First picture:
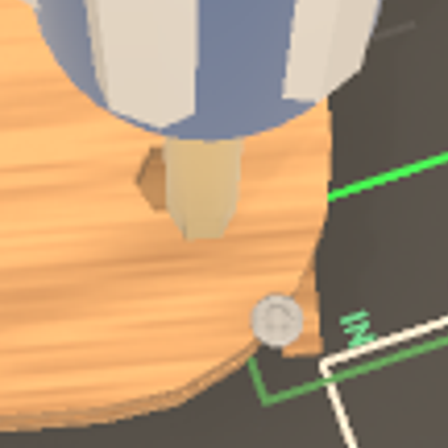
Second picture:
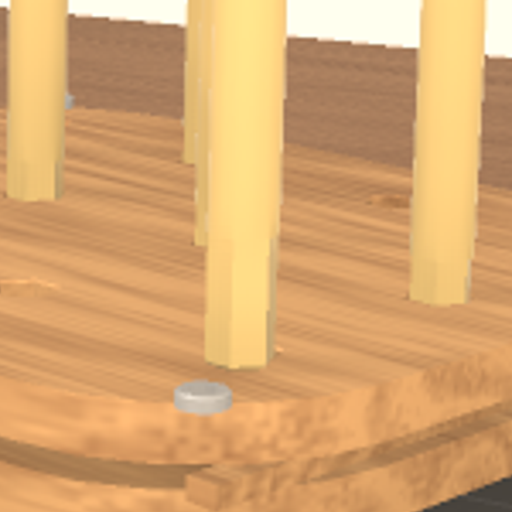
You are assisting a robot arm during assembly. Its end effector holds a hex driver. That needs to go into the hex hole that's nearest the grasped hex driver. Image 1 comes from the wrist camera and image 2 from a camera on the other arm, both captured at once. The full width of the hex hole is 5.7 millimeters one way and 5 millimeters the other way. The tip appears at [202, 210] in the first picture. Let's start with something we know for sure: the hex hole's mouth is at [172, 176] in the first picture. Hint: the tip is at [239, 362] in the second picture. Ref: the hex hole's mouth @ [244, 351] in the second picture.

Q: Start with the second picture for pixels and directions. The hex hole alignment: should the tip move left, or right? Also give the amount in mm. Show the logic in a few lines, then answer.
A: Tip at [239, 362], hex hole at [244, 351]
Gap along the axis ≈ 0.2 mm
Pushed straight in, it lands at [239, 364]
Its miss has a component of 5.1 px left
Scale that way ≈ 13.33 px/mm
Offset = 5.1 / 13.33 = 0.4 mm
Answer: 0.4 mm right

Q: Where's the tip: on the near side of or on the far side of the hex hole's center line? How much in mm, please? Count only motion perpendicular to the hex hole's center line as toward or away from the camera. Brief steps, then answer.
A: Tip at [239, 362], hex hole at [244, 351]
Gap along the axis ≈ 0.2 mm
Pushed straight in, it lands at [239, 364]
Its miss has a component of 13.4 px to the near side
Scale that way ≈ 3.82 px/mm
Offset = 13.4 / 3.82 = 3.5 mm
Answer: 3.5 mm to the near side

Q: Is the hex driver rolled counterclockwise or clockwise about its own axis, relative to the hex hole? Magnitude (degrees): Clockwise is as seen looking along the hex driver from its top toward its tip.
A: 3 degrees clockwise
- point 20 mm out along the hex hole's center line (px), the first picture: [171, 122]
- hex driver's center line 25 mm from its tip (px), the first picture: [203, 144]
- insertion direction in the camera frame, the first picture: [-0.02, 0.14, 0.99]
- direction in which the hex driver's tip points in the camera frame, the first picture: [-0.01, 0.14, 0.99]
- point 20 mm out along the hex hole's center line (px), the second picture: [253, 92]
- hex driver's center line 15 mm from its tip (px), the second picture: [245, 165]
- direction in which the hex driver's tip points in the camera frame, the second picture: [-0.04, 0.98, 0.17]
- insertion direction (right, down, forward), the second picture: [-0.05, 0.98, 0.17]
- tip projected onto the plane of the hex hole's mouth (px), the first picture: [202, 210]

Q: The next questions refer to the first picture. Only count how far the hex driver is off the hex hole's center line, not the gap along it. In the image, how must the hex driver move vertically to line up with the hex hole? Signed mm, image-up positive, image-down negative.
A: +2.7 mm
